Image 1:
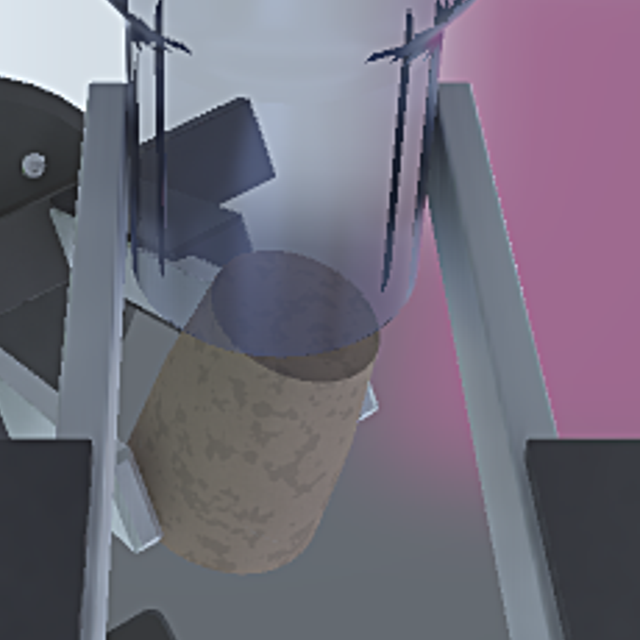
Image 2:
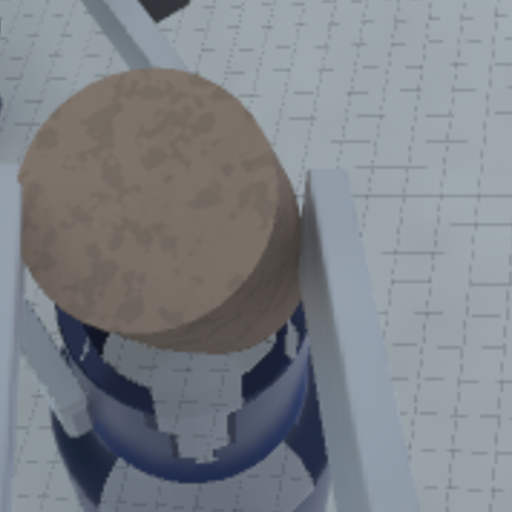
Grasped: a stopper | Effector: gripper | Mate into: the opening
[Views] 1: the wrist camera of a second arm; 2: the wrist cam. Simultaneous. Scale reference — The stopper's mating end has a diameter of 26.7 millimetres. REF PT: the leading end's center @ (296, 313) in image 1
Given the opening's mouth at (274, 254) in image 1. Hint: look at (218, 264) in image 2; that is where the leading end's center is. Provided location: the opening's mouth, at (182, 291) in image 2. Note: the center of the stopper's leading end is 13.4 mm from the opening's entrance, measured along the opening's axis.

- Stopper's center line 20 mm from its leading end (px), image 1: (250, 418)
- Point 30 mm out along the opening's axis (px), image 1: (267, 429)
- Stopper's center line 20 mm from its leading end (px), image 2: (176, 227)
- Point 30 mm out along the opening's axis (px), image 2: (172, 198)
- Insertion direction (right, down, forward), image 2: [0.09, 0.45, 0.89]
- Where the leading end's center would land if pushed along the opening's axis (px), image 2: (220, 302)
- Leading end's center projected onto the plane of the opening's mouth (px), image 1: (300, 231)

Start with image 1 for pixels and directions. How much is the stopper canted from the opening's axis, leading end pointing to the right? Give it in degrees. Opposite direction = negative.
16

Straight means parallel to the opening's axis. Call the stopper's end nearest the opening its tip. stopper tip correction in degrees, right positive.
-16

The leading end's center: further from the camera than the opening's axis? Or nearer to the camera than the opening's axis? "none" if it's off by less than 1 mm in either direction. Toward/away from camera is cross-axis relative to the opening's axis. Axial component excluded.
Further

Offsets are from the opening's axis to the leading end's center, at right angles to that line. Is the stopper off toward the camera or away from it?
away
